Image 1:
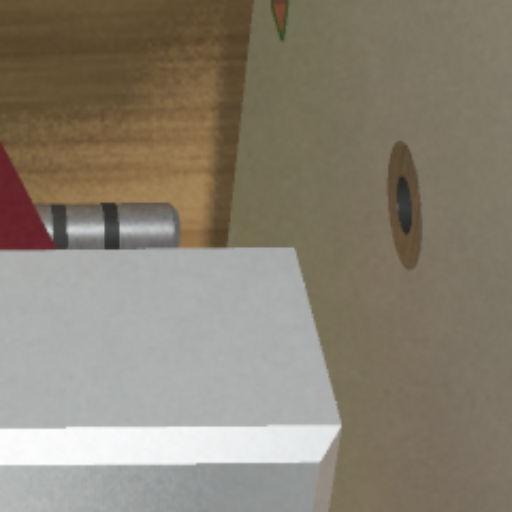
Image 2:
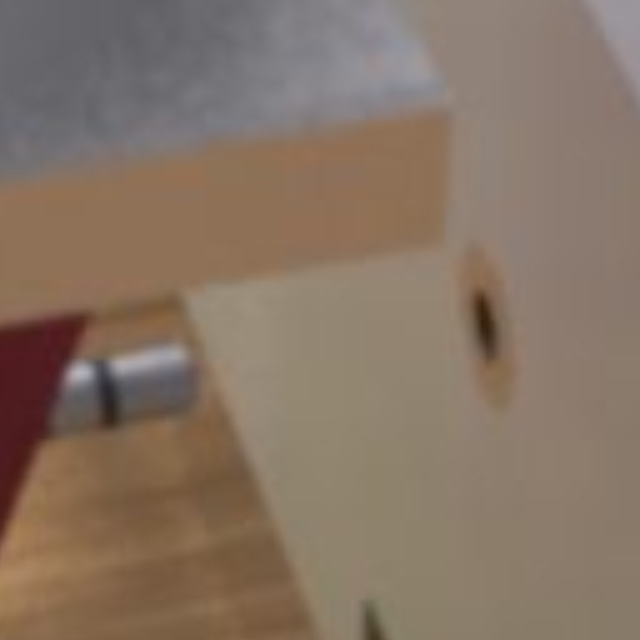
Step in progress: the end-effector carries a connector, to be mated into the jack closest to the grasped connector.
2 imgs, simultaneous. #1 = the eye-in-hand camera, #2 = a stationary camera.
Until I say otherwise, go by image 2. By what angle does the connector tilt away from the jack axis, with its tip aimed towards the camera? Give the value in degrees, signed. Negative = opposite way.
0
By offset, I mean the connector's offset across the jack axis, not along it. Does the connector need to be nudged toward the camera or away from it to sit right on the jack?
Away from it
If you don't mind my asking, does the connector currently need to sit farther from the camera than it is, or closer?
farther
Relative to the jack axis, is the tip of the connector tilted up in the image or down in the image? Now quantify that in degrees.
0°
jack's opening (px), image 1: (404, 205)
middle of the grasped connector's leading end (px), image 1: (177, 228)
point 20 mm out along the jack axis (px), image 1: (113, 208)
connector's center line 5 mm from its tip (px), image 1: (104, 229)
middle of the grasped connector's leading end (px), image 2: (194, 378)
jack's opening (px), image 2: (486, 326)
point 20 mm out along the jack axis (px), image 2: (104, 396)
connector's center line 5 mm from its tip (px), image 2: (96, 396)
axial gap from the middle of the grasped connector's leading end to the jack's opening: 15.6 mm
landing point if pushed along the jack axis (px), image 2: (493, 323)
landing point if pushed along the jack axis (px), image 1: (406, 226)
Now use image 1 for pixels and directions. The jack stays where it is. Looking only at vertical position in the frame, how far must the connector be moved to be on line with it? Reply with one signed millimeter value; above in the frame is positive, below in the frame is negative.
+1.4 mm
